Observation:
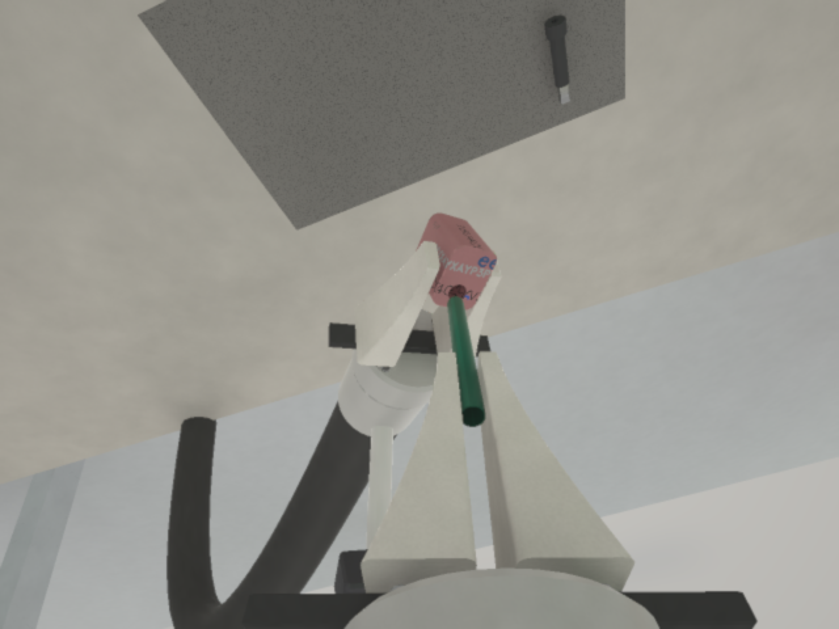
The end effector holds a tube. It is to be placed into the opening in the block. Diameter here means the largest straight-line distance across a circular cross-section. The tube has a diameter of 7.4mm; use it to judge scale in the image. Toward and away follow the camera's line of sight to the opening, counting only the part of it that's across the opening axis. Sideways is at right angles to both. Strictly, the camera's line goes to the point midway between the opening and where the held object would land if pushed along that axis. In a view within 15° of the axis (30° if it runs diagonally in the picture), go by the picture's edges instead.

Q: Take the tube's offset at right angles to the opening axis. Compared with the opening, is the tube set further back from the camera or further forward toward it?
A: Further forward
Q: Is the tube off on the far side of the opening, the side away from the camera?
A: No
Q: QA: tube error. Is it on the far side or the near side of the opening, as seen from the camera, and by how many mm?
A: Near side, 3.1 mm
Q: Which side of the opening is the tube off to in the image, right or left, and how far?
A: Left, 3.4 mm
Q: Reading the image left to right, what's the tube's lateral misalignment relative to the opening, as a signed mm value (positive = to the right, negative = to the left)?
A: -3.4 mm
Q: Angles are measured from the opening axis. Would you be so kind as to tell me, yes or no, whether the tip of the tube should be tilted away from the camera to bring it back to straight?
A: No
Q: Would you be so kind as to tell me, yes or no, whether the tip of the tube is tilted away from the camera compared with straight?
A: Yes
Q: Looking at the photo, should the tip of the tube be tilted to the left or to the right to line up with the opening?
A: To the left.
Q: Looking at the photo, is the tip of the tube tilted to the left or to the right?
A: To the right.
